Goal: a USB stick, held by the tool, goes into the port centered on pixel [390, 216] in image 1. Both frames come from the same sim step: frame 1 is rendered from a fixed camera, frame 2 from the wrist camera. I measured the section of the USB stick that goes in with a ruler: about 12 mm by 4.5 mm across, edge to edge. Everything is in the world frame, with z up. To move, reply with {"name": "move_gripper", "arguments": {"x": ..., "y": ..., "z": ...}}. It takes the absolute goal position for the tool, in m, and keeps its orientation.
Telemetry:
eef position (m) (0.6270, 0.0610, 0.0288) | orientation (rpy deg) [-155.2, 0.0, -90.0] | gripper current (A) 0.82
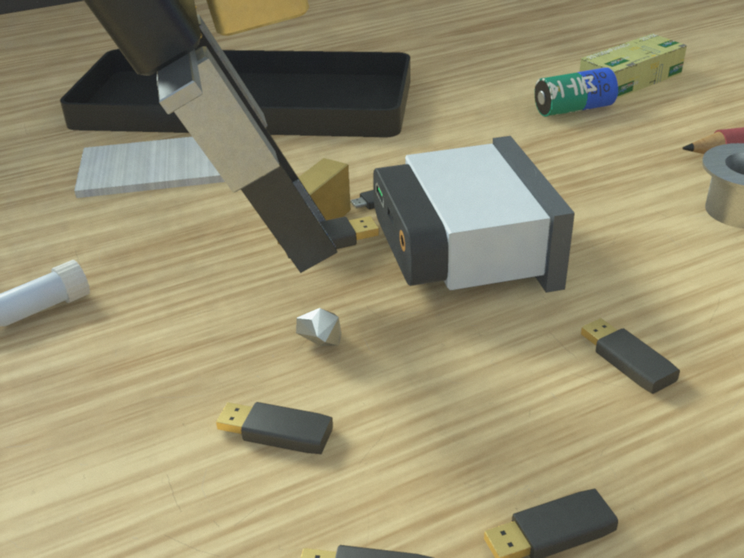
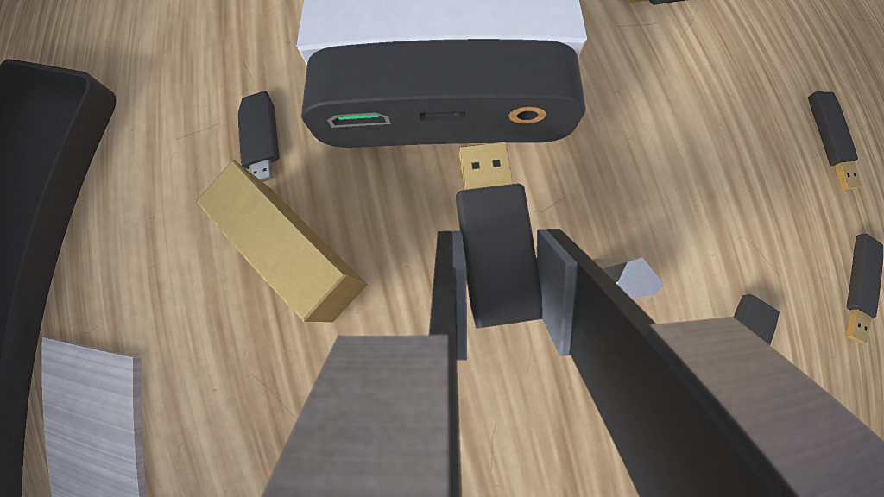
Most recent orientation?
[-155.2, 0.0, -90.0]
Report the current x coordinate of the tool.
0.6270 m
